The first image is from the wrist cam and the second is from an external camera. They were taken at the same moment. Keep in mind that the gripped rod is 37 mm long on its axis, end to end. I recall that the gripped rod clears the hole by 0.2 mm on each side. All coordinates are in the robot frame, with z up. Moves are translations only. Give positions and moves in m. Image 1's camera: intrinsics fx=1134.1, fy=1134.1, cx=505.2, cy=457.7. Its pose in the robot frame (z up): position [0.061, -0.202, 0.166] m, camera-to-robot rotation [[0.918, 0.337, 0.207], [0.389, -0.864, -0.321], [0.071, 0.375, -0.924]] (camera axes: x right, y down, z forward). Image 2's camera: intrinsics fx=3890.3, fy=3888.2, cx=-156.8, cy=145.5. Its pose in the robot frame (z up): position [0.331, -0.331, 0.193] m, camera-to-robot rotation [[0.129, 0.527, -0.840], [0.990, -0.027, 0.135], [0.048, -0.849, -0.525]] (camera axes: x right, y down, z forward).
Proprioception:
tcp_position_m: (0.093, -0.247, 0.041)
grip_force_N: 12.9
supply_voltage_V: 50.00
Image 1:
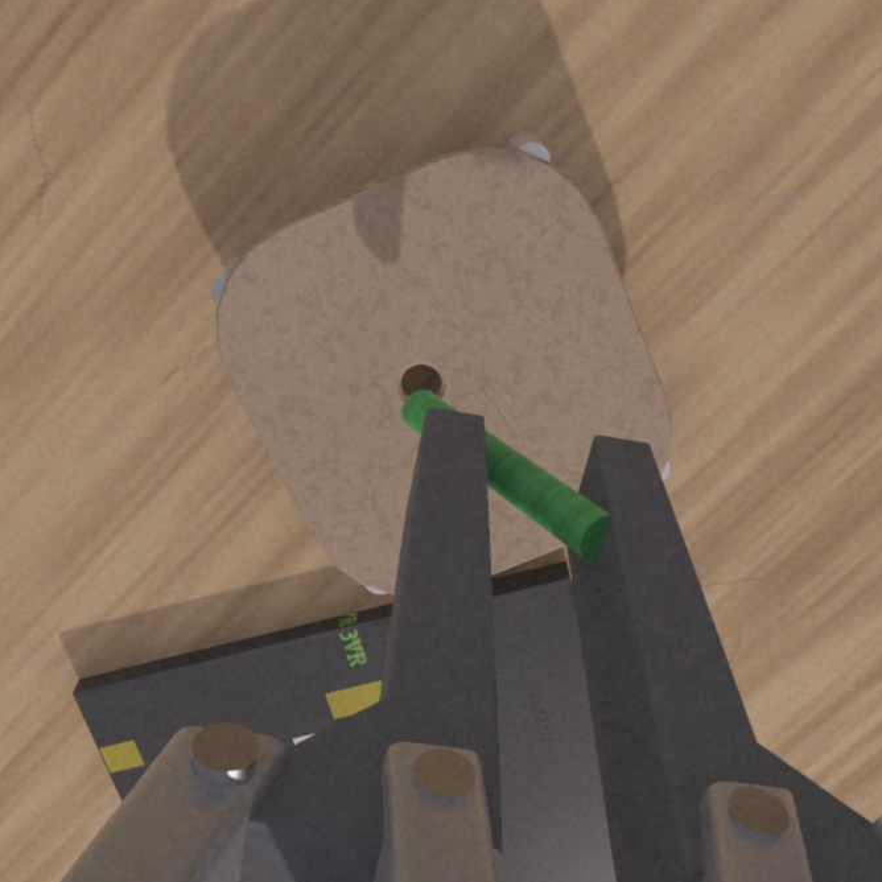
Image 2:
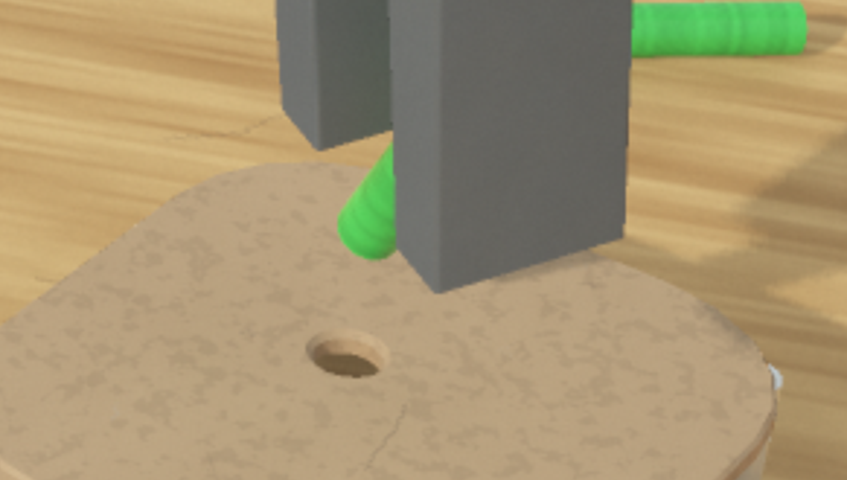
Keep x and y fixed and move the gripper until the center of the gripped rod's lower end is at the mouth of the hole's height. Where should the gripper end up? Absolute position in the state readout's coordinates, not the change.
(0.093, -0.247, 0.029)
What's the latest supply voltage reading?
50.00 V
